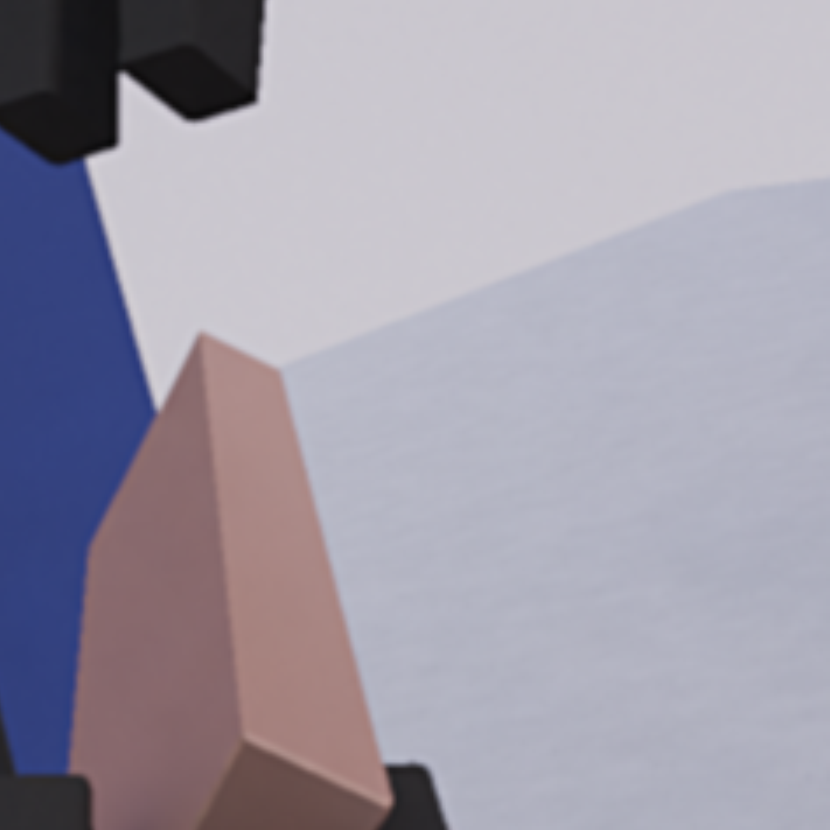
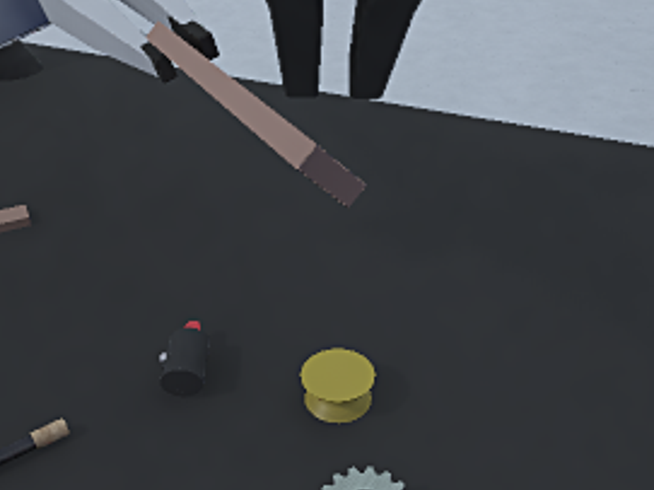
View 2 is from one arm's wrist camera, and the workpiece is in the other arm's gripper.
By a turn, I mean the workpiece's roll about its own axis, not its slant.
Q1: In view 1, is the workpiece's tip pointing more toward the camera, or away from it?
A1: Away

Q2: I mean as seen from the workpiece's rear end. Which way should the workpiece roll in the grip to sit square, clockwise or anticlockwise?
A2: Anticlockwise

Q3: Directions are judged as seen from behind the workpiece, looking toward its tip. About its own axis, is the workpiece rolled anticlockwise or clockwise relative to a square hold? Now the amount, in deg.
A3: Clockwise, 28 degrees
